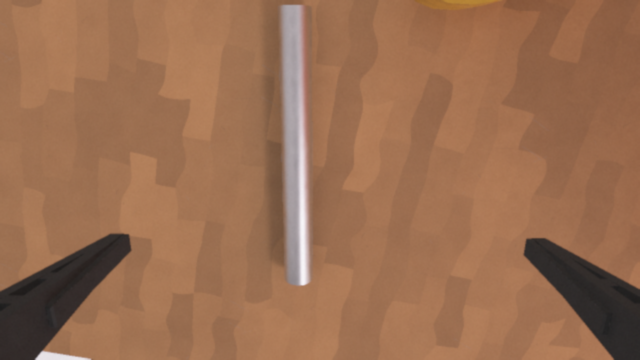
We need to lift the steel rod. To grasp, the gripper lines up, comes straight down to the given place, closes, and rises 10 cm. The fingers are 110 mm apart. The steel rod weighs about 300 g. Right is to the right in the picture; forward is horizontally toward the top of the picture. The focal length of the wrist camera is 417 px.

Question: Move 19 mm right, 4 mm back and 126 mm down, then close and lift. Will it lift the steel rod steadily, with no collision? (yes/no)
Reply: yes

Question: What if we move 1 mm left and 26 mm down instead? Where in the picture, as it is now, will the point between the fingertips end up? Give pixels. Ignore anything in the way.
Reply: (324, 210)

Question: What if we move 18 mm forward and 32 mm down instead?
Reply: (326, 154)

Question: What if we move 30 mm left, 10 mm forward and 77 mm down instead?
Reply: (259, 145)
